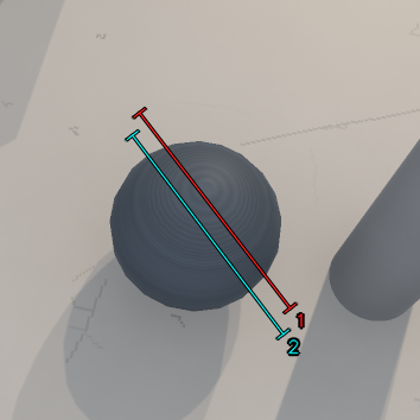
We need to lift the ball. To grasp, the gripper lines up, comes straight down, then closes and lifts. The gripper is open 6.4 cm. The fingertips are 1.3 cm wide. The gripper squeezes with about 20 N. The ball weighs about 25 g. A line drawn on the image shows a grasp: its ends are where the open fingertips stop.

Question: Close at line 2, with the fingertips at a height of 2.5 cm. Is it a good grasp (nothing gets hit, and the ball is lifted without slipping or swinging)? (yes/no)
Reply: yes
